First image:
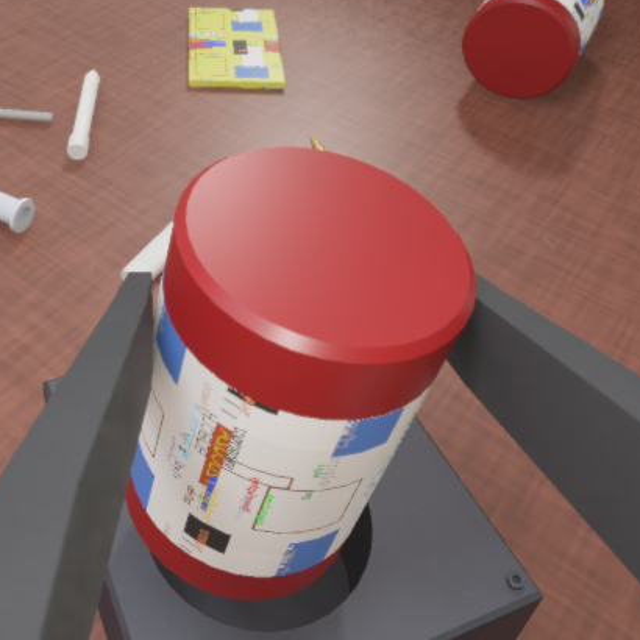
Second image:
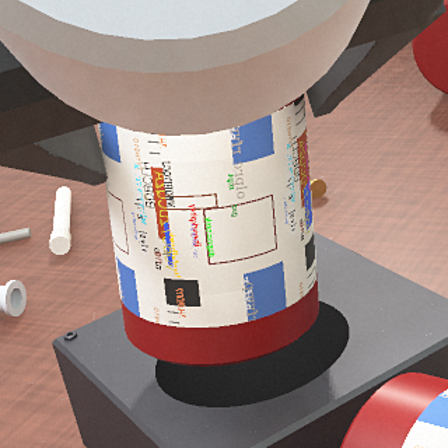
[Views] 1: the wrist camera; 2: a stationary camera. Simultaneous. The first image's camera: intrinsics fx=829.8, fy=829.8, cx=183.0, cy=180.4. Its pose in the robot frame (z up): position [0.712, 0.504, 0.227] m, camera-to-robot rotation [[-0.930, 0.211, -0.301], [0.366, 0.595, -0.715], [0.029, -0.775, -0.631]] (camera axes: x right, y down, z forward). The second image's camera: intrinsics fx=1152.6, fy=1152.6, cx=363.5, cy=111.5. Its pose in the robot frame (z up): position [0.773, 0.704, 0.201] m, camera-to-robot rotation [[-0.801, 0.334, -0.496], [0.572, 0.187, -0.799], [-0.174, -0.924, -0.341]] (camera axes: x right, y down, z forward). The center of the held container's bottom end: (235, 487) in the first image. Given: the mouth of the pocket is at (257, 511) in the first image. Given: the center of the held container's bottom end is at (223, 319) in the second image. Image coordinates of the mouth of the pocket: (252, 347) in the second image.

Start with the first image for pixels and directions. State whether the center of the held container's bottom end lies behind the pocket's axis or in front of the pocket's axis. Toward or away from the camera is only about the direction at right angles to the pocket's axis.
in front

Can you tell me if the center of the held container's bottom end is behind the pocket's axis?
no

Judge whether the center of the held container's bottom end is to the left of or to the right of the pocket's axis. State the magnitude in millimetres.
left, 6.6 mm

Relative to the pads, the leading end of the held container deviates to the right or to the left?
left

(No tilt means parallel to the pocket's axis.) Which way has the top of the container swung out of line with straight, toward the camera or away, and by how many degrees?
Away from the camera, 1.7°

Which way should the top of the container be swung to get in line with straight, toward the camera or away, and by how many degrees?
Toward the camera, 1.7°
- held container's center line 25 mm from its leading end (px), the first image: (255, 433)
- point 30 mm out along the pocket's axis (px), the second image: (232, 265)
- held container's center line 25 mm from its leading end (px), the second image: (216, 247)
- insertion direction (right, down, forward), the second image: [0.17, 0.92, 0.34]
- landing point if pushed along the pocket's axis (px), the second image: (231, 354)
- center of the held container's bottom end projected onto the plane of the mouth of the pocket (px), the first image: (232, 512)

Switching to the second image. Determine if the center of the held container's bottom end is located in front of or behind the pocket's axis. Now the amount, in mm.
in front, 0.4 mm

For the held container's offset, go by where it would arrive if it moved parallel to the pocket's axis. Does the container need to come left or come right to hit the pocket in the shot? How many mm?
Right, 6.8 mm

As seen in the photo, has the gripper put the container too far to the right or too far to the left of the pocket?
It has put it too far to the left.
